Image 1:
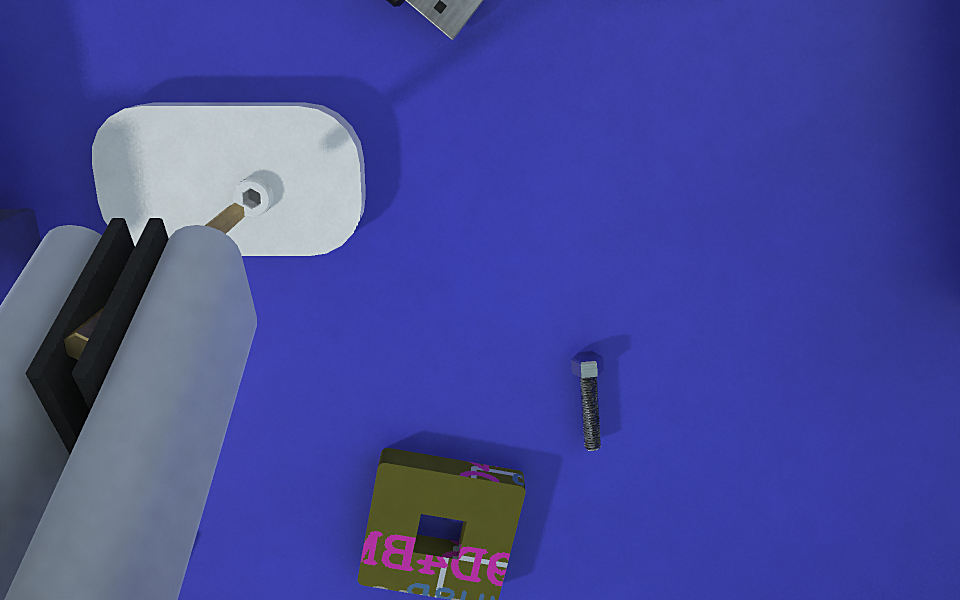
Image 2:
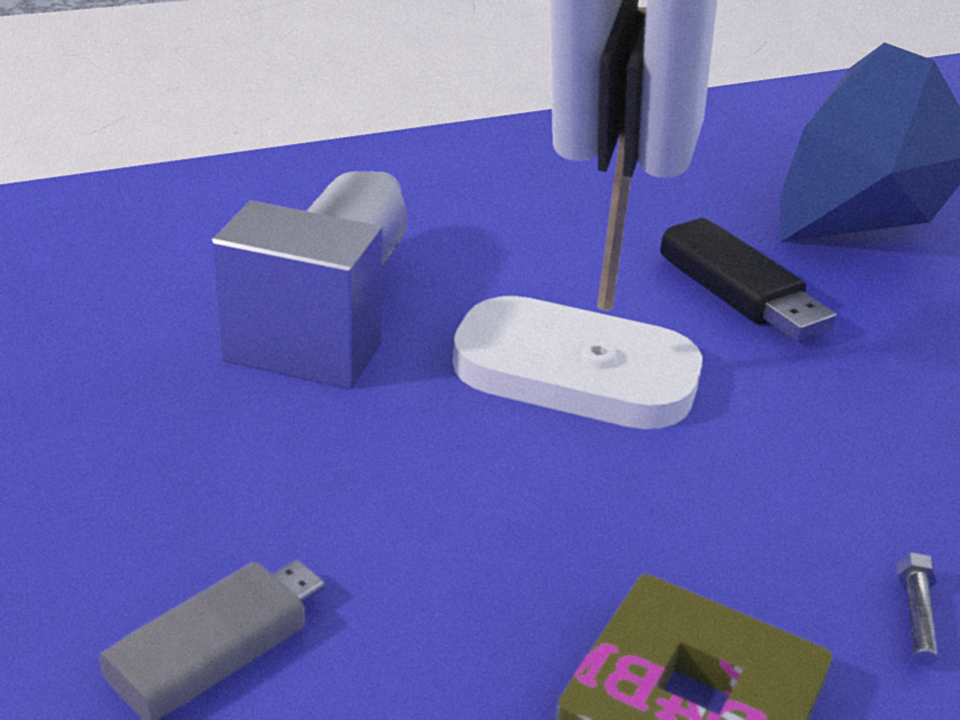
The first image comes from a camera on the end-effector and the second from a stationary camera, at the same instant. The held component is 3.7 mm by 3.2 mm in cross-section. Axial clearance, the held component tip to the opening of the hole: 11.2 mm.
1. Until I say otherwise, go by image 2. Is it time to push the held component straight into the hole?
Yes. It's lined up and straight, so slide it straight in.
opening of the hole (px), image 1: (251, 198)
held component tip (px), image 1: (236, 211)
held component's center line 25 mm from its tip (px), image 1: (193, 248)
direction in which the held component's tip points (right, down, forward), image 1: [0.00, -0.34, 0.94]
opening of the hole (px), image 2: (599, 349)
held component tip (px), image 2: (605, 306)
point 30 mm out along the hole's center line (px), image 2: (615, 230)
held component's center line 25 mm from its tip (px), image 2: (619, 203)
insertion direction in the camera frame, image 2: [-0.06, 0.82, 0.57]
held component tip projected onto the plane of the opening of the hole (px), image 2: (599, 350)
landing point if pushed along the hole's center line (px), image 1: (251, 198)
